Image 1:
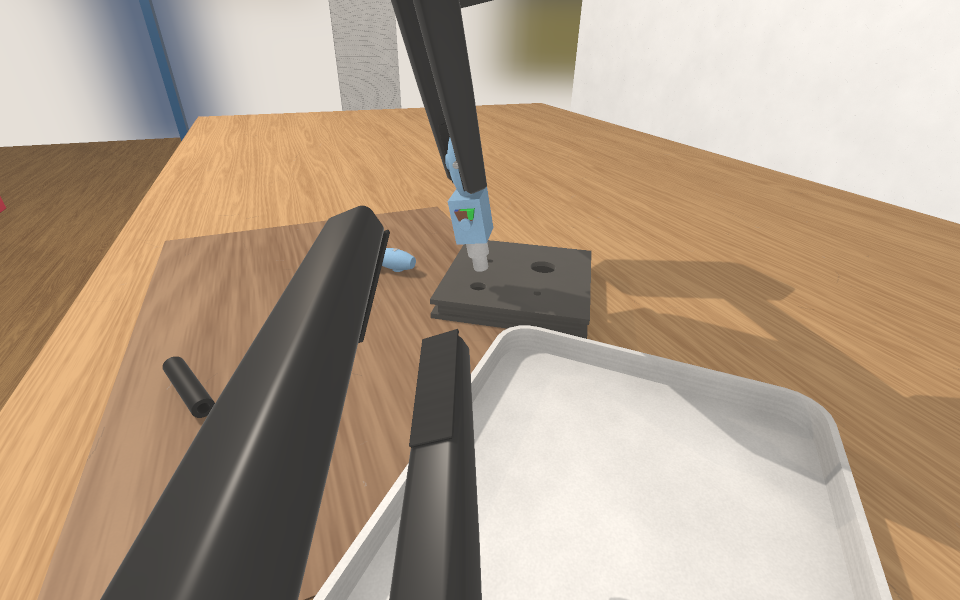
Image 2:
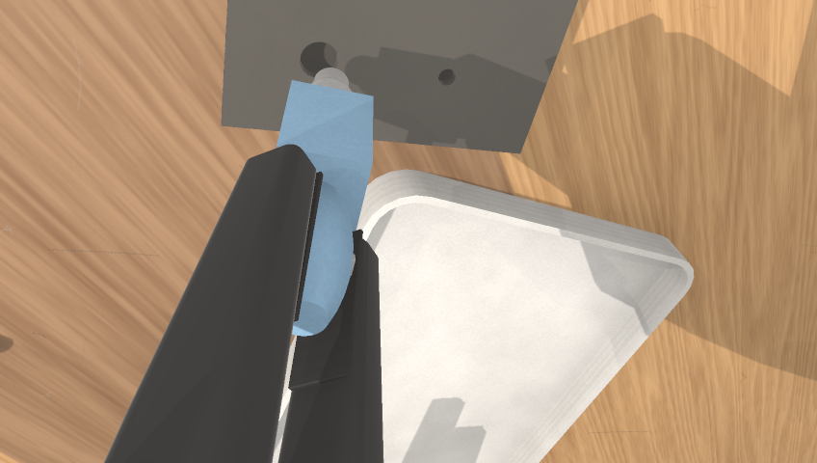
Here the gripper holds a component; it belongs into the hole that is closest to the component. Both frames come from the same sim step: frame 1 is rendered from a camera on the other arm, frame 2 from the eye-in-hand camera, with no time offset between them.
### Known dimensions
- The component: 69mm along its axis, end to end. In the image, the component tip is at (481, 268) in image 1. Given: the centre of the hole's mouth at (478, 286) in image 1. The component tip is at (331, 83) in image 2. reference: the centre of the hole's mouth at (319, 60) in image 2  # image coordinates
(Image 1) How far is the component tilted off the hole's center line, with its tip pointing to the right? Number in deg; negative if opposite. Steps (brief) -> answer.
Tip at (481, 268)
30 mm back along its center line: (471, 216)
If it were straight, that would be at (482, 214)
The difference has a component of 10.6 px to the left
At about 2.0 px/mm, that's 10.6 / 2.0 = 5.3 mm
Its back end leans asin(5.3 / 30) = 10° that way, so its tip points to the right
Answer: +10
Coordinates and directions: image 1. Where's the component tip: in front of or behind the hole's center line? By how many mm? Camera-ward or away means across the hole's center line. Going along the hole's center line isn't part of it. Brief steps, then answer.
Image 1: tip at (481, 268), hole at (478, 286)
Image 2: tip at (331, 83), hole at (319, 60)
Let g be the gap along the axis, d the offset away from image 1's camera, and s the offset to the right in image 1
s ≈ 1.4 mm
In image 1 it looks 9.7 mm out along the axis: 0.87 g + 0.48 d = 9.7
In image 2 it looks 5.3 mm out along the axis: 0.4 g - 0.9 d + 0.16 s = 5.3
Solving: g = 11.5 mm, d = -0.5 mm
Answer: in front, 0.5 mm
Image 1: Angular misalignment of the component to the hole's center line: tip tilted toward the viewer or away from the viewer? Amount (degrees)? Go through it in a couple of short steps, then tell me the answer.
If it were straight, the component would be seen about 63° from end-on
It's seen about 62° from end-on
Its back end leans 63 - 62 = 1° toward the viewer, so its tip points away from the viewer
Answer: away, 1°
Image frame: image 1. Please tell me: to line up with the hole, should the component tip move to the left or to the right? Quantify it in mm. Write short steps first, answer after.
Tip at (481, 268), hole at (478, 286)
Gap along the axis ≈ 11.4 mm
Pushed straight in, it lands at (480, 286)
Its miss has a component of 2.6 px to the right
Scale that way ≈ 1.82 px/mm
Offset = 2.6 / 1.82 = 1.4 mm
Answer: left, 1.4 mm
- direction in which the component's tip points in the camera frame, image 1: [0.16, 0.83, 0.53]
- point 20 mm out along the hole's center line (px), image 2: (329, 98)
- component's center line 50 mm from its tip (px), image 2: (313, 228)
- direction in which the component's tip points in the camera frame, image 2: [-0.04, -0.64, 0.77]
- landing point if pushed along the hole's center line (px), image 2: (325, 62)
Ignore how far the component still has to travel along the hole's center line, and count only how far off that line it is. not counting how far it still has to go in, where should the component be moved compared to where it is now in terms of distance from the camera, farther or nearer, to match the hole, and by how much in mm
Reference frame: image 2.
nearer, 0.8 mm
